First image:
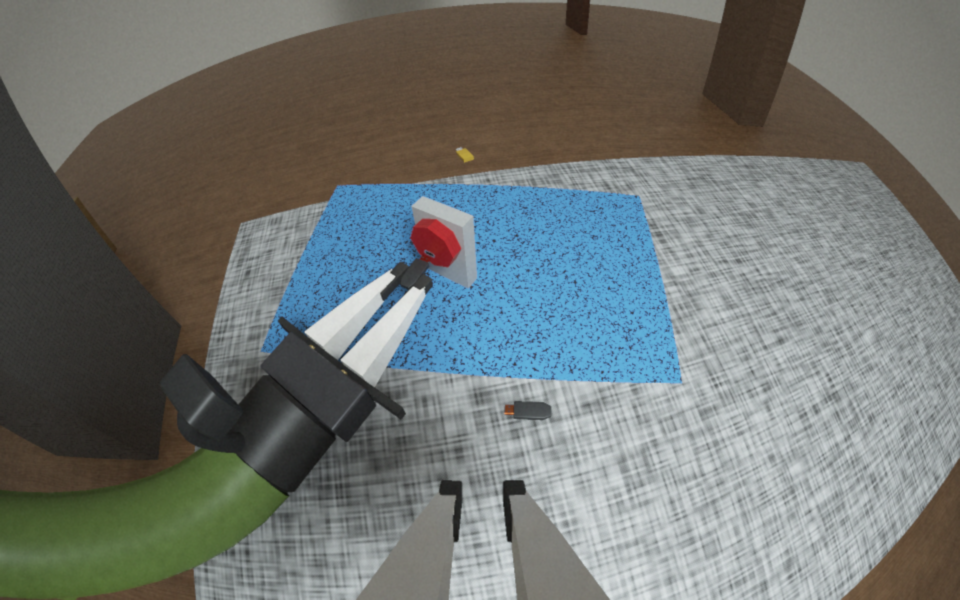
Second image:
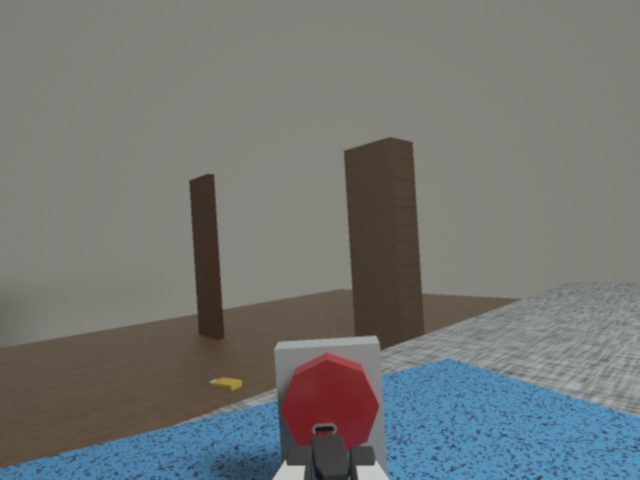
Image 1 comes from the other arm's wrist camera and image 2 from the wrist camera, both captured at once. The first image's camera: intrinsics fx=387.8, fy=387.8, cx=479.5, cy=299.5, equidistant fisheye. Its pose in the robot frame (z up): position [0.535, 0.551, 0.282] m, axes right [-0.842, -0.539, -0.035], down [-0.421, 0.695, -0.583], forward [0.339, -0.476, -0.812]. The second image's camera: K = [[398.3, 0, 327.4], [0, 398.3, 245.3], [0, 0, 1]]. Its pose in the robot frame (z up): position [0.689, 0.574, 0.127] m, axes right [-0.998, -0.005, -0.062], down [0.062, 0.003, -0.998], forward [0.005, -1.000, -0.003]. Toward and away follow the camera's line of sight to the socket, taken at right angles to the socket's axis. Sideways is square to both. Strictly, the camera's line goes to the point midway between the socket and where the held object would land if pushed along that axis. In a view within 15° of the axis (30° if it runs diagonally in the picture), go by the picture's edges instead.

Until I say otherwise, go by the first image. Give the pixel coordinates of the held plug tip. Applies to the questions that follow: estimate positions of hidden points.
[426, 256]
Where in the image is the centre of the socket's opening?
[429, 253]
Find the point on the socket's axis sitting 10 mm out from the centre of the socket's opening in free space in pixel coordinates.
[422, 261]
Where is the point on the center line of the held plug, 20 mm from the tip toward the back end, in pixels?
[414, 273]
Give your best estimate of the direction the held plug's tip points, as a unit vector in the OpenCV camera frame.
[0.43, -0.74, 0.51]
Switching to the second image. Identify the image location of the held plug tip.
[324, 433]
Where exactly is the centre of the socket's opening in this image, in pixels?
[324, 429]
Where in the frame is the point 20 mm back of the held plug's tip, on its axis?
[329, 457]
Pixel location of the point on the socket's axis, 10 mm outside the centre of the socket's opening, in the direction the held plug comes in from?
[324, 440]
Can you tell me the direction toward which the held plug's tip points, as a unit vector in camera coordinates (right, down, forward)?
[-0.12, 0.00, 0.99]
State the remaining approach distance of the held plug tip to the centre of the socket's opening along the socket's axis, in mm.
3.6 mm
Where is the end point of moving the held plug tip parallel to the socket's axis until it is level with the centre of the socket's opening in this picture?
[324, 429]
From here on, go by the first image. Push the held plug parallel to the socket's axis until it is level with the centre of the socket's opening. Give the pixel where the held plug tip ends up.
[429, 253]
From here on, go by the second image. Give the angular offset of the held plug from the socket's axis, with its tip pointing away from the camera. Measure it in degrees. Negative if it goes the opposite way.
0.5
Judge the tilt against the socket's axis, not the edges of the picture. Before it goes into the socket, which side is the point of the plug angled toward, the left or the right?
It's angled toward the left.
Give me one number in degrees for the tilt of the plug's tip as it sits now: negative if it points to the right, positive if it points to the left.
+7.2°
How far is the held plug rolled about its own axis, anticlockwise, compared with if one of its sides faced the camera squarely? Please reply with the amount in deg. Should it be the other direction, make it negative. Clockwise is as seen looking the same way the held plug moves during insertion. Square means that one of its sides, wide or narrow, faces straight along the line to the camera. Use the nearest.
-13.1
